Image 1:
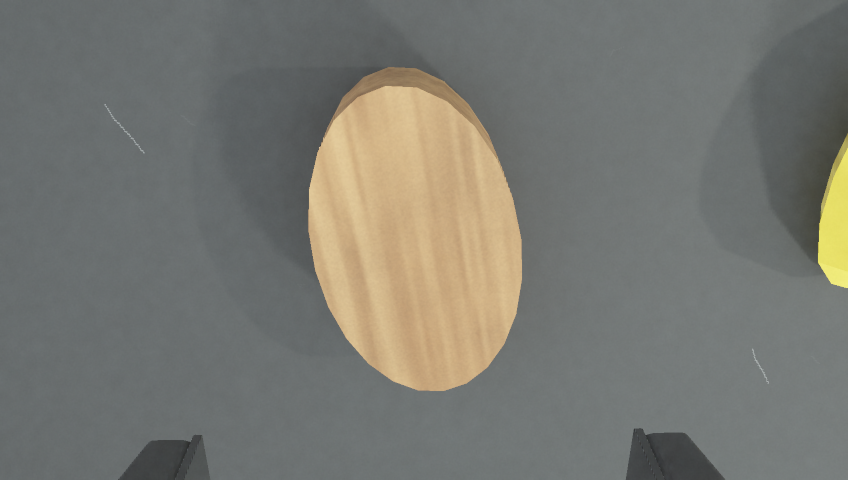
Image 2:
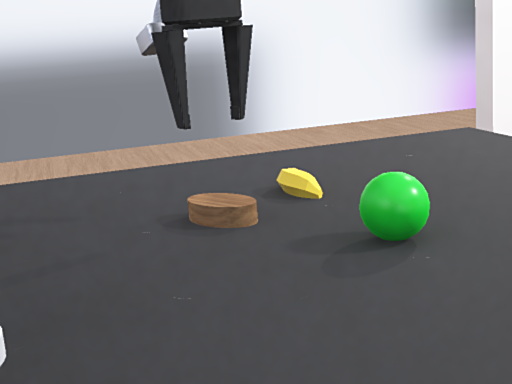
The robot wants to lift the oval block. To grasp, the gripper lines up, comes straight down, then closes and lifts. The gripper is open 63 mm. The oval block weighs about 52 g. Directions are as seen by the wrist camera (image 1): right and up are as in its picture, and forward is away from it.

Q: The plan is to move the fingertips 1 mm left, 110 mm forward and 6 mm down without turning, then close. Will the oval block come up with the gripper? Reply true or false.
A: false

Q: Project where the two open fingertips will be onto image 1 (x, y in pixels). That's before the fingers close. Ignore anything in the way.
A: (318, 370) and (520, 367)

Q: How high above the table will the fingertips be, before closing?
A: 7 mm
